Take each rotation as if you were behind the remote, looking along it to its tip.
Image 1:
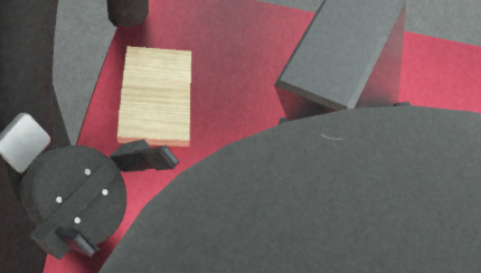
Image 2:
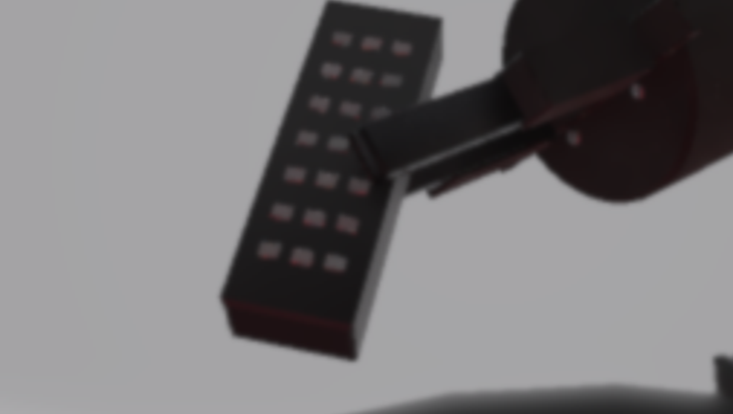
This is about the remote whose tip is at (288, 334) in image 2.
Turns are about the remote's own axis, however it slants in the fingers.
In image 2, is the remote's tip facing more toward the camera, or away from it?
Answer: Toward

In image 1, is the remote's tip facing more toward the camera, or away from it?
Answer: Away

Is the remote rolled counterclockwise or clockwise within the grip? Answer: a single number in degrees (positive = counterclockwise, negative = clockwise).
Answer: -31
